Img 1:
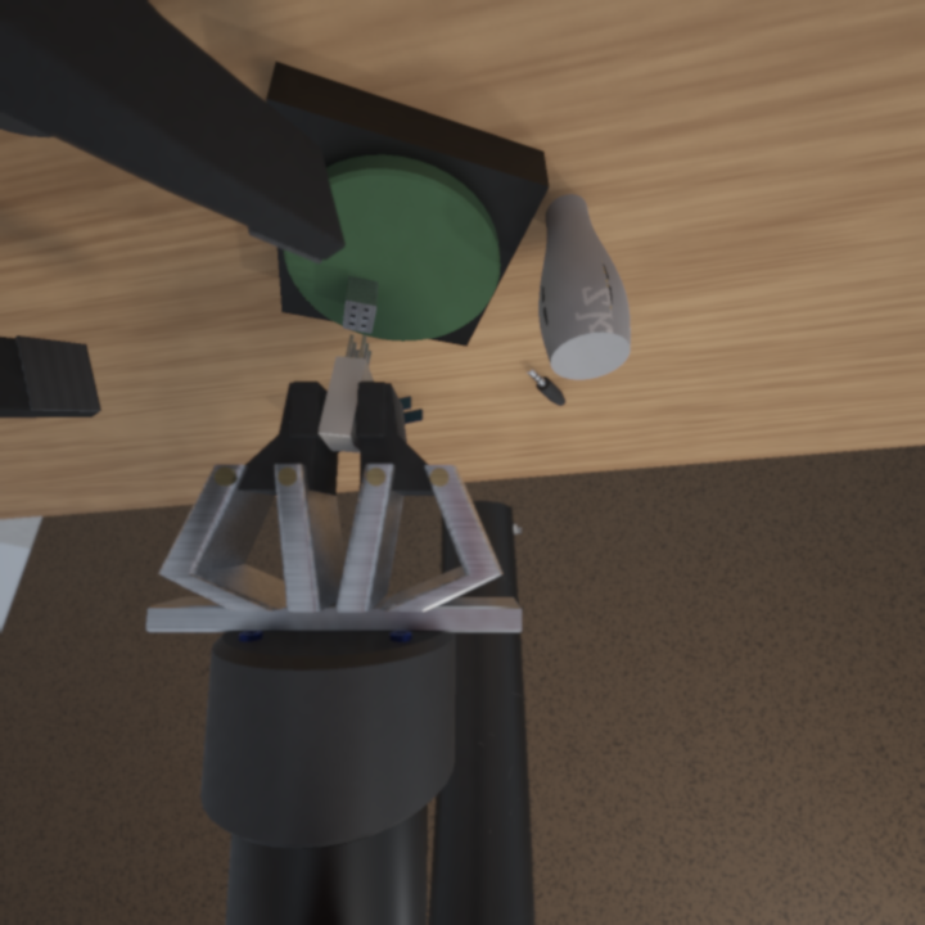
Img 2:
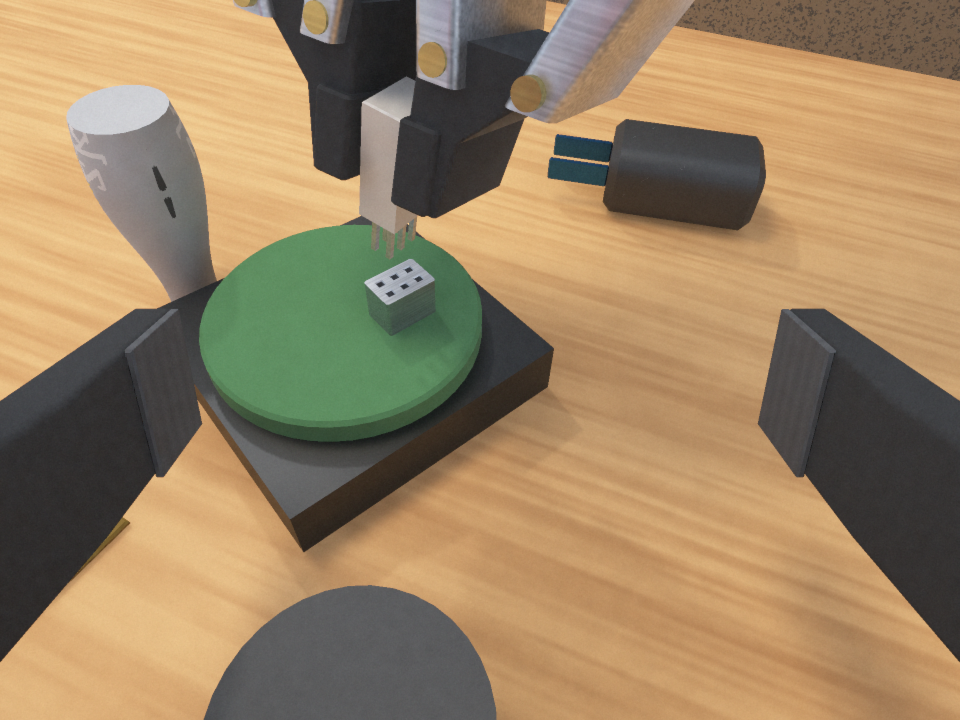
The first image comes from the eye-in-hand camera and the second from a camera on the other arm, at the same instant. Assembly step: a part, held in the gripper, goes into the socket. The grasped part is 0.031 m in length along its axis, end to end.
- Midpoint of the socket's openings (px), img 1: (359, 317)
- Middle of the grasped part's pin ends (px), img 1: (361, 343)
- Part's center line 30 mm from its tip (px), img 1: (340, 441)
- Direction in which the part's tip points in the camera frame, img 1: [0.10, -0.93, 0.34]
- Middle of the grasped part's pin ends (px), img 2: (393, 243)
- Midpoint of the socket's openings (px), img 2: (399, 280)
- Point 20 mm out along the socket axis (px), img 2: (392, 199)
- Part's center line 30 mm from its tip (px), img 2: (404, 102)
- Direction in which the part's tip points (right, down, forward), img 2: [-0.16, 0.62, 0.77]
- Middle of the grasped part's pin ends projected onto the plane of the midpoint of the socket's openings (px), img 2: (396, 277)
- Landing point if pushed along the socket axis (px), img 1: (363, 318)

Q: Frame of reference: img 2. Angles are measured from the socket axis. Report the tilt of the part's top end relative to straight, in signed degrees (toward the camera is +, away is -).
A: +2°

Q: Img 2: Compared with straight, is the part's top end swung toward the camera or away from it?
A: The top end is swung toward the camera.

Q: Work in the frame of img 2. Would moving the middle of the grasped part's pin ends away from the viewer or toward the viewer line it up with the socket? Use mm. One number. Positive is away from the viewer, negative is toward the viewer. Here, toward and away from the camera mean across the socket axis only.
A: -1.1

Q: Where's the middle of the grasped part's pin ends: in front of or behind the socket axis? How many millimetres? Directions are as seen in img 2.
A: Behind, 1.1 mm

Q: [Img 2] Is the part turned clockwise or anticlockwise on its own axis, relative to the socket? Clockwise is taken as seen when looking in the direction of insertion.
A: Anticlockwise

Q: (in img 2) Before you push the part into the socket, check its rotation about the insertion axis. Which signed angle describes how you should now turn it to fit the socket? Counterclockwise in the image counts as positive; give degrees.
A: -18°

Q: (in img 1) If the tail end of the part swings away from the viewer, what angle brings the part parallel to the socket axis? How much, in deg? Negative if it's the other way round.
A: -5

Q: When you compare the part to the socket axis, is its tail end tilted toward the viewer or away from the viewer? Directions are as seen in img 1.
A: Away

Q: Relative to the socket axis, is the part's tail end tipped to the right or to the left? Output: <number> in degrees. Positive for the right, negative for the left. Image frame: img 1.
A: -6

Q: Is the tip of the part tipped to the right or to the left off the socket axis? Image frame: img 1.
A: Right
